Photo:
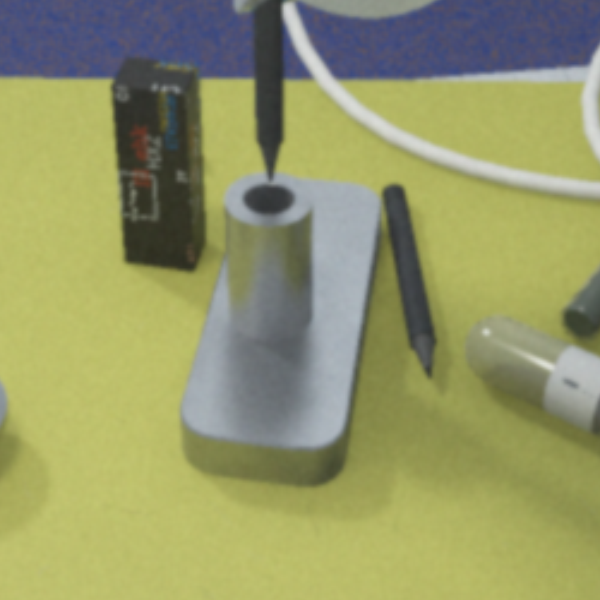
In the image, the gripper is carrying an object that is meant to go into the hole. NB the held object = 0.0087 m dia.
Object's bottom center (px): x=270, y=182
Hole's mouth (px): x=268, y=198
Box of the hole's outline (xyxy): [243, 183, 294, 214]
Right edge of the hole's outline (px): x=294, y=198
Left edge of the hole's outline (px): x=243, y=198
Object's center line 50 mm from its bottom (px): x=268, y=40
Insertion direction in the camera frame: [0.04, 0.87, 0.50]
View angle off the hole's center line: 53 degrees
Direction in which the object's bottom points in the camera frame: [0.04, 0.87, 0.50]
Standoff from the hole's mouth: 1.1 mm
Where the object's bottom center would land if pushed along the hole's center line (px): x=270, y=185
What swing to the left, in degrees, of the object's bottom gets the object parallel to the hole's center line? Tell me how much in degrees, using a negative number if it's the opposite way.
0
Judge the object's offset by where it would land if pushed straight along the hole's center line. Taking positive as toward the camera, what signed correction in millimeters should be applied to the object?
+6.6 mm
